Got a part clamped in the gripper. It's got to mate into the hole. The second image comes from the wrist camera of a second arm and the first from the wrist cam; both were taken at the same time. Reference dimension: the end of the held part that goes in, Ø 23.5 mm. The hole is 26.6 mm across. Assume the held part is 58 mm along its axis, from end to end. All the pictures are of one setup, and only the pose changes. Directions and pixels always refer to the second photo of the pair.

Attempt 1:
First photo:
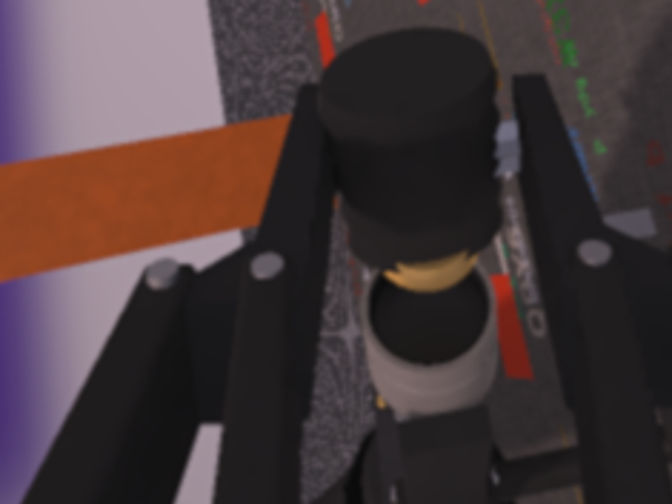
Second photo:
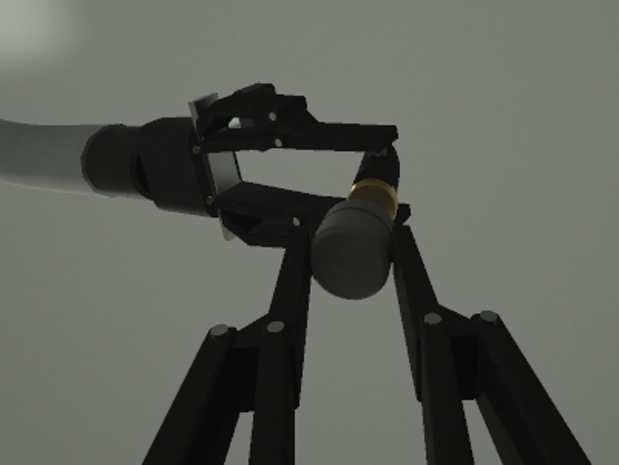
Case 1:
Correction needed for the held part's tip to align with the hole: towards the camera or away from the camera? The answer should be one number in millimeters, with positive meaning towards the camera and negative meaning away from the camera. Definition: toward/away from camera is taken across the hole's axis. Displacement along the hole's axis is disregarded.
-1
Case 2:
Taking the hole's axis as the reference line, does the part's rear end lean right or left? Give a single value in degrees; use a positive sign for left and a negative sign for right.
+3
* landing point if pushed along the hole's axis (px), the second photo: (361, 232)

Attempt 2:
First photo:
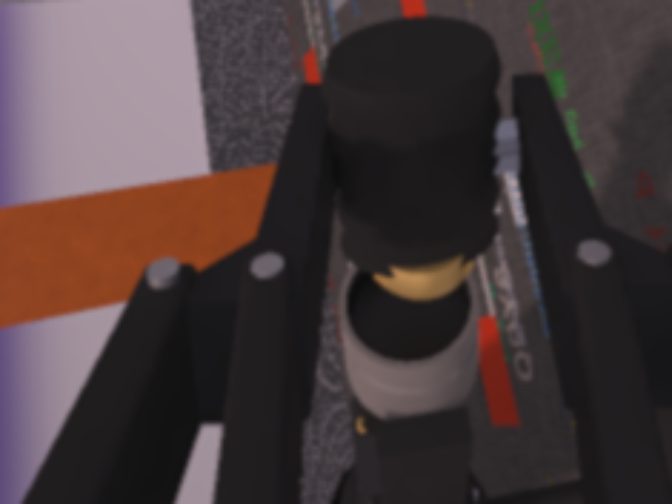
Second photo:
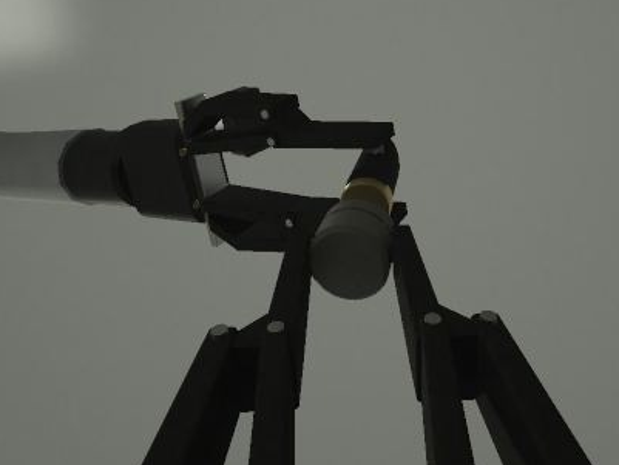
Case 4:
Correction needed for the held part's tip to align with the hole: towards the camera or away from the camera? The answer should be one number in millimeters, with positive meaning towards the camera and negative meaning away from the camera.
-3
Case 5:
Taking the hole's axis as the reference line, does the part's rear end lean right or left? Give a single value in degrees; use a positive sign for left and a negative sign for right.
+1
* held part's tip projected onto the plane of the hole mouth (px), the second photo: (356, 226)

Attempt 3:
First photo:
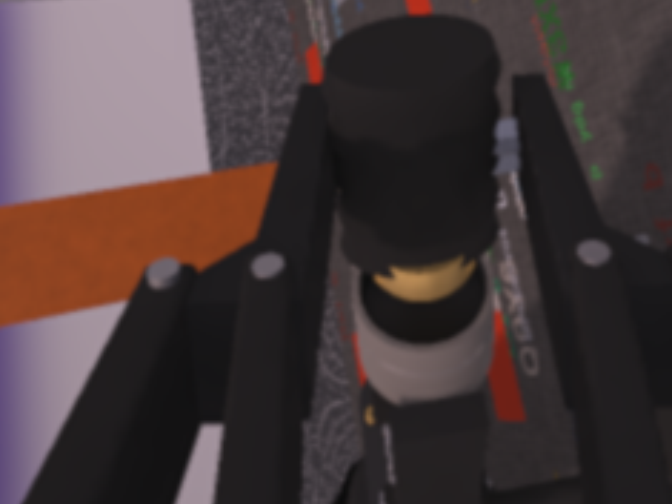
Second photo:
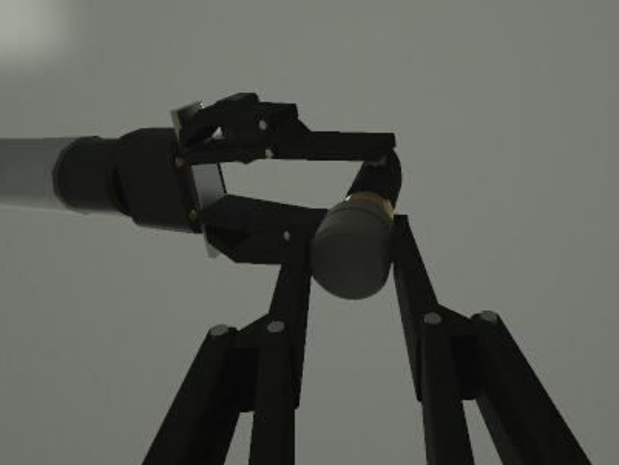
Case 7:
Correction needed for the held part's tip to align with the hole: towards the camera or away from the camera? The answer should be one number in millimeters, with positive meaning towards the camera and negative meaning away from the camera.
0
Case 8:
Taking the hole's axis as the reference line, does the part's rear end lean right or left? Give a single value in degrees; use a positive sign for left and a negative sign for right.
0
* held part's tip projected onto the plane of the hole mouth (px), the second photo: (359, 234)

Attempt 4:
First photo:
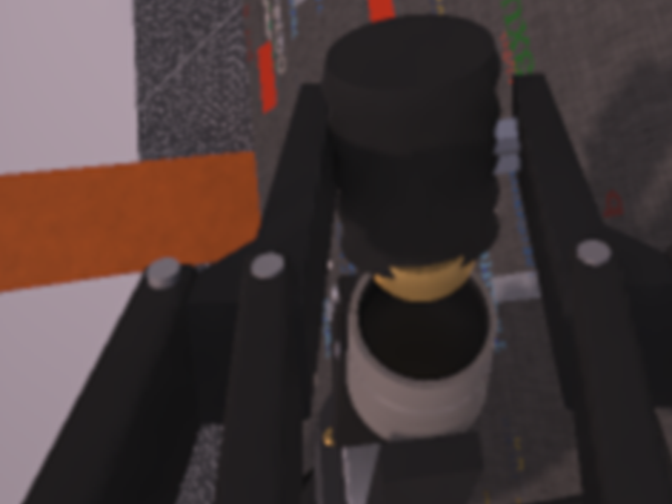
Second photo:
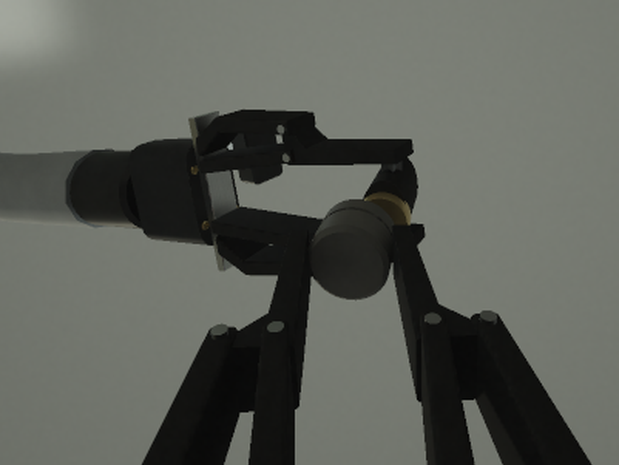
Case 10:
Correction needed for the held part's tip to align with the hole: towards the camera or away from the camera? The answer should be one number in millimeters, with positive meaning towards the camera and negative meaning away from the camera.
-3
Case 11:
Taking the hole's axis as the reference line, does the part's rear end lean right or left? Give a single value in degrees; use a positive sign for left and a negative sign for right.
-2
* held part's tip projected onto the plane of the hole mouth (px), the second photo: (377, 234)
